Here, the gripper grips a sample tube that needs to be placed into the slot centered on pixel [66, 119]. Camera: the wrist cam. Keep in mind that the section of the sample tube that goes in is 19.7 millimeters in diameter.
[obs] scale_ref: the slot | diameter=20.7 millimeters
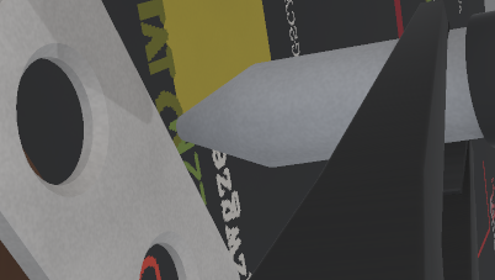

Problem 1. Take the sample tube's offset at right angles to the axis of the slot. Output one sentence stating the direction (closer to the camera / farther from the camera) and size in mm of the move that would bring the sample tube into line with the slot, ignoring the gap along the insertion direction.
Move it 29.5 mm closer to the camera.

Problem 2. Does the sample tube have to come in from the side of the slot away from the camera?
Yes

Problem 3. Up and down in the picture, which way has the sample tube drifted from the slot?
Down

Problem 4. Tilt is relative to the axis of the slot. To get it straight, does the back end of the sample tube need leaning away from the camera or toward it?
Away from the camera

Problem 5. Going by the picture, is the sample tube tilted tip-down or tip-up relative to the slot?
tip-down

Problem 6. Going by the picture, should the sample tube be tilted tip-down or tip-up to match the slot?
tip-up

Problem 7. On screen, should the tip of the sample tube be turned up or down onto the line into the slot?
up
